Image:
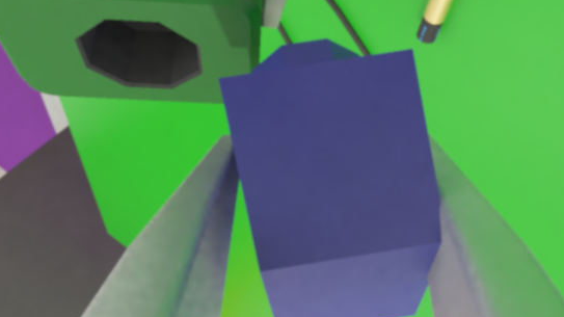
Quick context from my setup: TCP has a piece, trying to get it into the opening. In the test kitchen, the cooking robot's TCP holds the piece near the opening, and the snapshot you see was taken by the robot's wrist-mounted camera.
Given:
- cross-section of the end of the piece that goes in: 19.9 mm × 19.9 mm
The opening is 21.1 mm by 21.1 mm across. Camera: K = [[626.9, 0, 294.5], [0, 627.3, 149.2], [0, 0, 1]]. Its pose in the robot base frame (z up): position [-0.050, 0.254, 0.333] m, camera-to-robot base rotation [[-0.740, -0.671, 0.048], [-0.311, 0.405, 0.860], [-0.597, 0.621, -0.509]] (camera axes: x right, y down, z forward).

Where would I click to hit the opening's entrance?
(141,57)

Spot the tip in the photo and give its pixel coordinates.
(306,74)

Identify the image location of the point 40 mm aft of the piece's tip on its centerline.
(347,284)

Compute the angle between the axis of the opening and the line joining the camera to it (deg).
57°

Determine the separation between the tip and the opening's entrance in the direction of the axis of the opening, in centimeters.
0.4 cm

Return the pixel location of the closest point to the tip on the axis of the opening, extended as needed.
(138,74)

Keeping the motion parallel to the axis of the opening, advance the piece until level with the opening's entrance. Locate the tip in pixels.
(306,57)

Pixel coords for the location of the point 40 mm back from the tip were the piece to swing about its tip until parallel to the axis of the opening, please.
(304,292)

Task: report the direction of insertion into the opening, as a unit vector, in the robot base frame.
[0.62, 0.00, -0.79]

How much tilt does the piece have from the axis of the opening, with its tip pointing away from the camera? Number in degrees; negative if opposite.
6

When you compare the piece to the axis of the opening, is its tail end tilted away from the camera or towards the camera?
towards

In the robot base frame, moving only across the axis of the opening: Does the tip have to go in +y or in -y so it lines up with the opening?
+y

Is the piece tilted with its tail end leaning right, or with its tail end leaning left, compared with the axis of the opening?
right

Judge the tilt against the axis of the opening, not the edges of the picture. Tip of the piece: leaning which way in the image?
Left

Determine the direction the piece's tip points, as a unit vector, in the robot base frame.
[0.71, 0.12, -0.69]

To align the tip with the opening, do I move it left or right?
left

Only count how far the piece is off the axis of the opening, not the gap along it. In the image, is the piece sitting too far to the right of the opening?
Yes

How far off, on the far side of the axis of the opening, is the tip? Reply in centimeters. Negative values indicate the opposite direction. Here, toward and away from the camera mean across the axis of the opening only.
-0.5

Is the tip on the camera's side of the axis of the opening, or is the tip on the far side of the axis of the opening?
camera's side

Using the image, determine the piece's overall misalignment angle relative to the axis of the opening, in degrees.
10°
